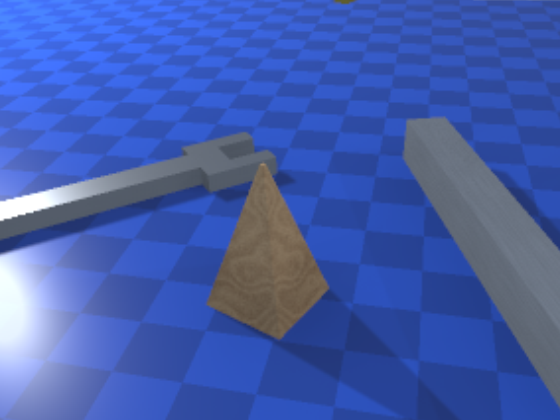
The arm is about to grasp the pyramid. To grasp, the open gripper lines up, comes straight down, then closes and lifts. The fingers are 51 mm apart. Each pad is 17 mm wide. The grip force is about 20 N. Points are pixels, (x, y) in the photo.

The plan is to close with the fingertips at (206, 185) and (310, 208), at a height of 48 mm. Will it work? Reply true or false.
true
